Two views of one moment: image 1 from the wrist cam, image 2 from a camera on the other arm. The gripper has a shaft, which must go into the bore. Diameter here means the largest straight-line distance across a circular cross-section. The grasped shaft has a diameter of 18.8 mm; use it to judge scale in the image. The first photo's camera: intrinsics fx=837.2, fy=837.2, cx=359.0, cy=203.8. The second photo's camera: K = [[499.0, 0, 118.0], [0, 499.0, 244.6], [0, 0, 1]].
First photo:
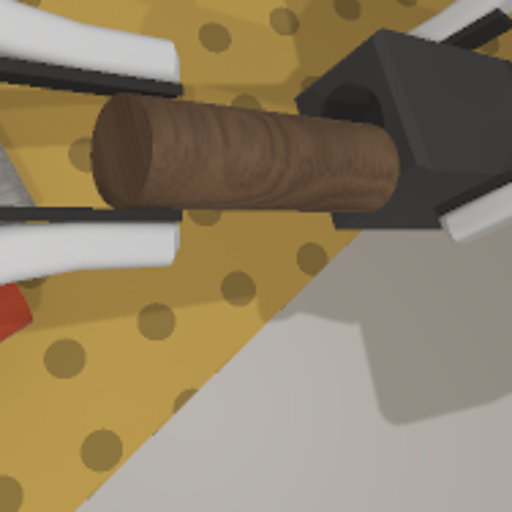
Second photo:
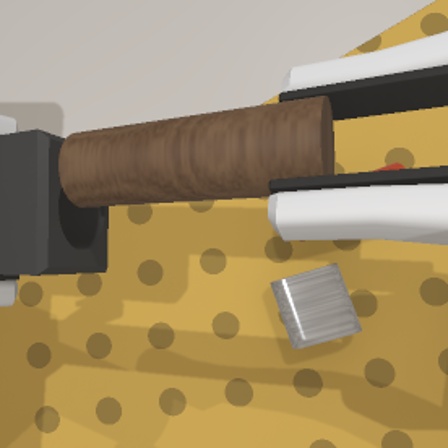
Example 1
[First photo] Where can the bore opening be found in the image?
(348, 129)
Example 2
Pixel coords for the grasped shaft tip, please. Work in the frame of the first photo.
(365, 168)
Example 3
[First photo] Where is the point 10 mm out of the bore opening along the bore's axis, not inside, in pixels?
(314, 125)
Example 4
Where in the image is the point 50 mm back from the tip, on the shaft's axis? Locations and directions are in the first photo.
(164, 153)
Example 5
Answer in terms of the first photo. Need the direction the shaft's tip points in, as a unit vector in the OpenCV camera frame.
[0.68, 0.02, 0.73]
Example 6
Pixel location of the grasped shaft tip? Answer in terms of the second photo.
(81, 170)
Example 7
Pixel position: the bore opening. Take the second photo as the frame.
(83, 210)
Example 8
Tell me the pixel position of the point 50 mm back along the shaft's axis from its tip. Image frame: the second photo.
(284, 149)
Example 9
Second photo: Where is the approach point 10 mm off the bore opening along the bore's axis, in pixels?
(116, 208)
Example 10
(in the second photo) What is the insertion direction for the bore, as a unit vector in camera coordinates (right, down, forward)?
[-0.86, 0.01, 0.51]
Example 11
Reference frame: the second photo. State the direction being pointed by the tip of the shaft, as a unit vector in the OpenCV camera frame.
[-0.86, 0.01, 0.51]
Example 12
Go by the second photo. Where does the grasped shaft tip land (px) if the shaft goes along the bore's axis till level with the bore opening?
(80, 170)
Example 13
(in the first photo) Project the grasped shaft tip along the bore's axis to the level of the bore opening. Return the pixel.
(366, 168)
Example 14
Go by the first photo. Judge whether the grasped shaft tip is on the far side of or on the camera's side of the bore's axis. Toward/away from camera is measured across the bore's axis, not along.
Camera's side
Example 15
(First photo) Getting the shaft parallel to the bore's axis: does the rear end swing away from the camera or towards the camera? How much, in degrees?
0°
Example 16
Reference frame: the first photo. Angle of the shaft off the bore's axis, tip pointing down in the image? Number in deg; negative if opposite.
0
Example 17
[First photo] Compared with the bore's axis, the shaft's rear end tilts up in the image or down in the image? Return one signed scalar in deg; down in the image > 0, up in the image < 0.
0
